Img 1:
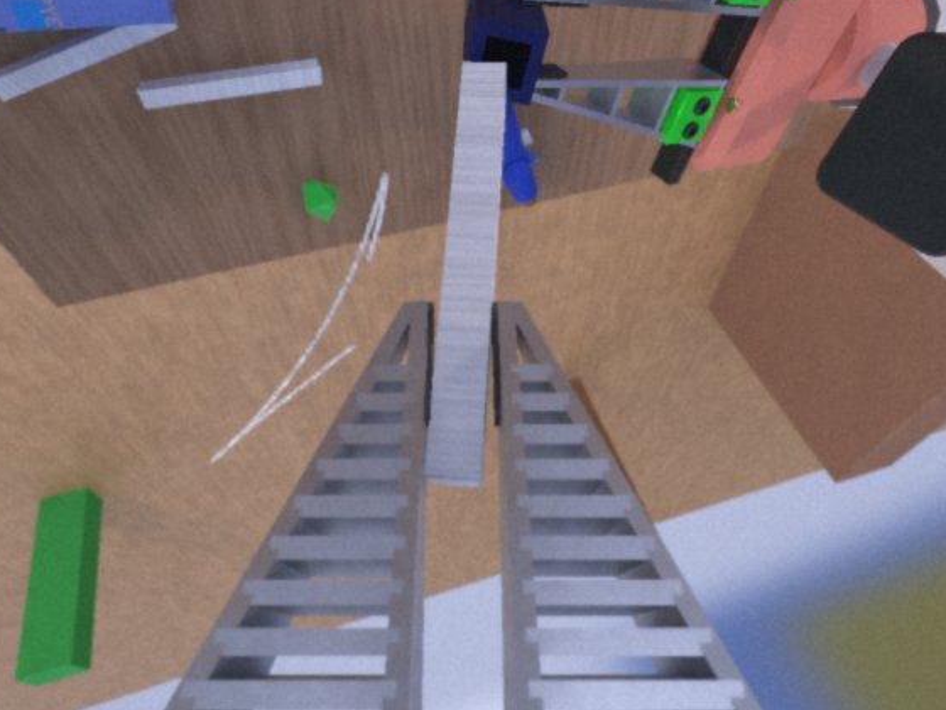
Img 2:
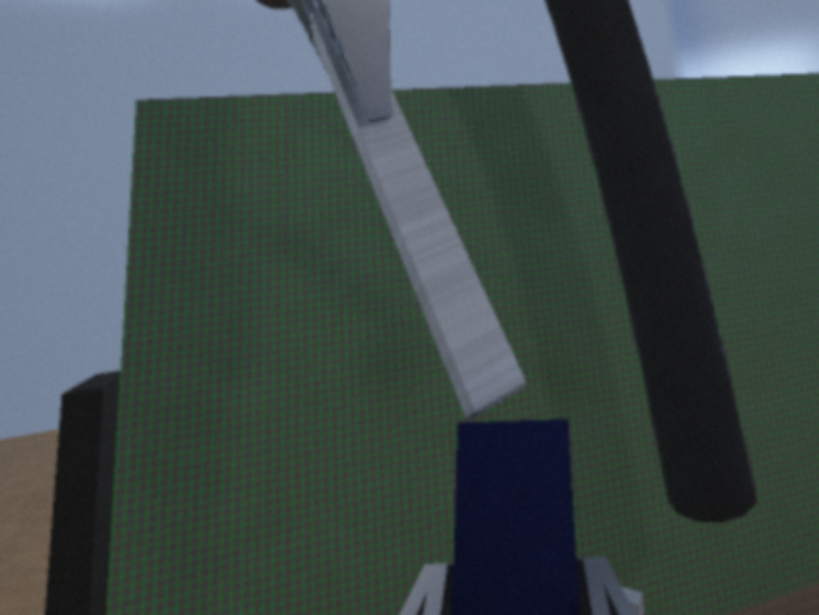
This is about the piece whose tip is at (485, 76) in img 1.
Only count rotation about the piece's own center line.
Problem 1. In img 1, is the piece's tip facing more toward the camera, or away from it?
away
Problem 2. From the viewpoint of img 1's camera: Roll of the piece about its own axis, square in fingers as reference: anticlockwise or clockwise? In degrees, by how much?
anticlockwise, 4.0°
